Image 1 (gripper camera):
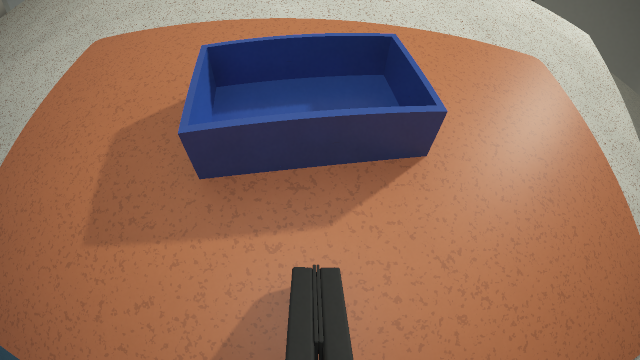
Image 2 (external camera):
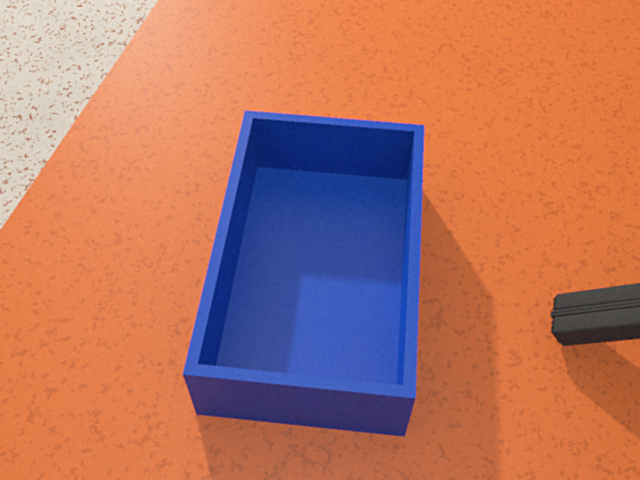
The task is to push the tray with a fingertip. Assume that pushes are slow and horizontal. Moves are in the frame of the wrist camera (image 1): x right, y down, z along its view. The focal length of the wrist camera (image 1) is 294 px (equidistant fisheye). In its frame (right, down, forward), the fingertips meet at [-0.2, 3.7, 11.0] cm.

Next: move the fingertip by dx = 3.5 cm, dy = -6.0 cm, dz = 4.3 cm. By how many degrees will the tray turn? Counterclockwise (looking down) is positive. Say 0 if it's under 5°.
13
